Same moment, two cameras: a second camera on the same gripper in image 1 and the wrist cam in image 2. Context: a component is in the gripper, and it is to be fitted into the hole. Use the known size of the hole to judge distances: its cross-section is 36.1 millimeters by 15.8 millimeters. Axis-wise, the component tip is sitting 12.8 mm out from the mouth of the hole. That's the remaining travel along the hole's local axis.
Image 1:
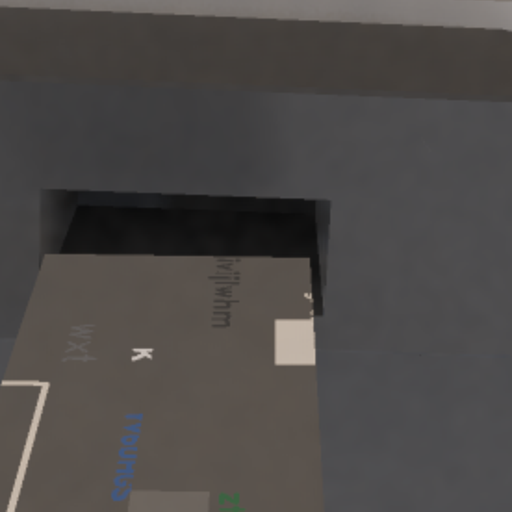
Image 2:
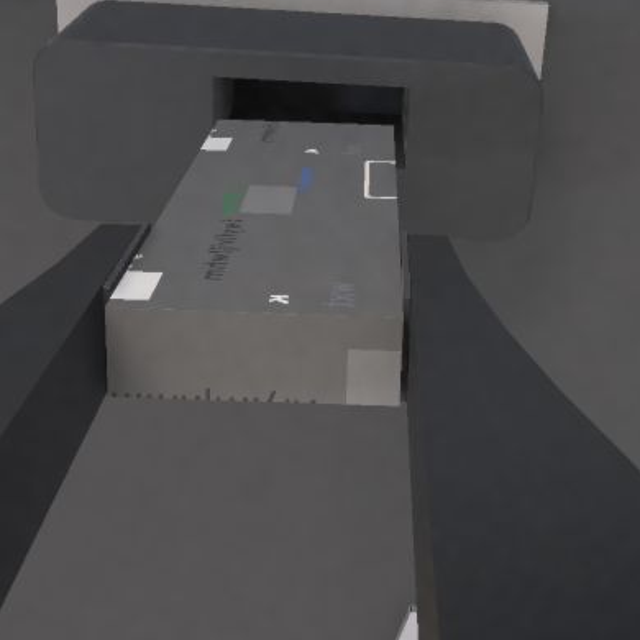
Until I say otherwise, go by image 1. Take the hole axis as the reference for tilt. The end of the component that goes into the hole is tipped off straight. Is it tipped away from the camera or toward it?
toward
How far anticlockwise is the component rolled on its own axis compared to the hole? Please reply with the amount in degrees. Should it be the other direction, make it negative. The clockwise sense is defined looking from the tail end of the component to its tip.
1
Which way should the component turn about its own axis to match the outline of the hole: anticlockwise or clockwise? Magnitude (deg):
clockwise, 1°
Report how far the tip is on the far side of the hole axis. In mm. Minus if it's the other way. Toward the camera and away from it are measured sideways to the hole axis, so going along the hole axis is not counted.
-1
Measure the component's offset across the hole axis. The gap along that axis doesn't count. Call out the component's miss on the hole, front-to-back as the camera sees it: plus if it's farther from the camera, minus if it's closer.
-1 mm
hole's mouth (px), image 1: [184, 253]
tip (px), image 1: [177, 294]
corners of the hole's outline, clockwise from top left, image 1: [40, 188], [331, 200], [324, 316], [38, 306]
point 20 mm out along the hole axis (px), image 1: [172, 329]
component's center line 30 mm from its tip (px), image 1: [155, 464]
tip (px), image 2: [305, 150]
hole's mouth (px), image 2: [310, 123]
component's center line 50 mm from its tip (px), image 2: [282, 244]
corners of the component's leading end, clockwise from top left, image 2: [218, 119], [393, 125], [391, 180], [218, 174]
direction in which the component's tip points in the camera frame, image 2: [0.00, -0.28, 0.96]
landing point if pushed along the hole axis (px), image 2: [309, 127]
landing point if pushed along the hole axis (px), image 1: [184, 248]
